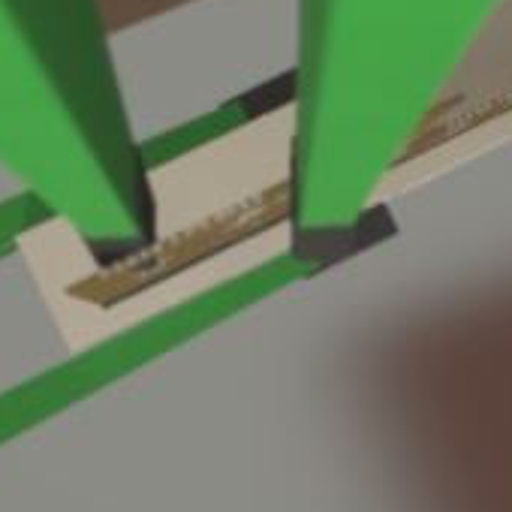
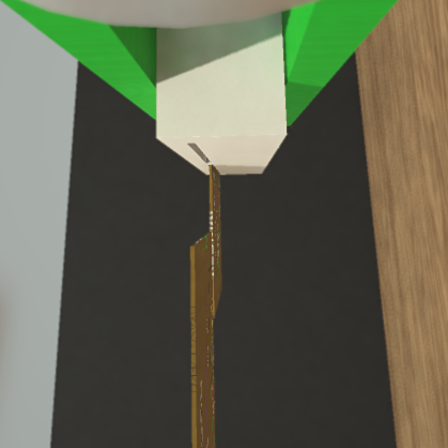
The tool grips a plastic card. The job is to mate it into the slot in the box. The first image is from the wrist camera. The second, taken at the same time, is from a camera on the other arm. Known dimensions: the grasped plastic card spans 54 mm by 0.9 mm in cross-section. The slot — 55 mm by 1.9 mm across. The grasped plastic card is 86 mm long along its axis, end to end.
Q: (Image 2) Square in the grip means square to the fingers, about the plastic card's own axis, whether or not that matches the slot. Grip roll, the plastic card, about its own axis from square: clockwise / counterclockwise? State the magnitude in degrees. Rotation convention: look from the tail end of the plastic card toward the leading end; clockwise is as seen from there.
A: 23 degrees counterclockwise
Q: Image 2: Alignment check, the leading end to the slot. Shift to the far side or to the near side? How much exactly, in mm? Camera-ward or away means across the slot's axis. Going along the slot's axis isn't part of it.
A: 0.1 mm to the far side
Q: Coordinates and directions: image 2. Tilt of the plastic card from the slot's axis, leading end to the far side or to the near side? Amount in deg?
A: 0 degrees
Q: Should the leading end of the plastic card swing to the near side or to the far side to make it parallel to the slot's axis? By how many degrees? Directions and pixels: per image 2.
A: 0 degrees
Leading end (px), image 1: [229, 239]
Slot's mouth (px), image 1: [223, 246]
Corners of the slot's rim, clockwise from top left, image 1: [102, 301], [339, 184], [343, 192], [106, 309]
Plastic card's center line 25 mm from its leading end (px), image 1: [237, 229]
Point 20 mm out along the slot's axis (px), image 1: [229, 240]
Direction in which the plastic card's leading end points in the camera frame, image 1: [-0.04, 0.06, 1.00]
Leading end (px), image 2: [203, 237]
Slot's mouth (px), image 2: [201, 155]
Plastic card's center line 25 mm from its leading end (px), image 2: [204, 334]
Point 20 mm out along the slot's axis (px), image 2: [202, 228]
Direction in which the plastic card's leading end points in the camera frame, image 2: [-0.02, -0.99, 0.17]
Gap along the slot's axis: 22.4 mm
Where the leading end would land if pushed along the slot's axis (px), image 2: [202, 155]
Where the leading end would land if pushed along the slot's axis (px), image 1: [222, 246]
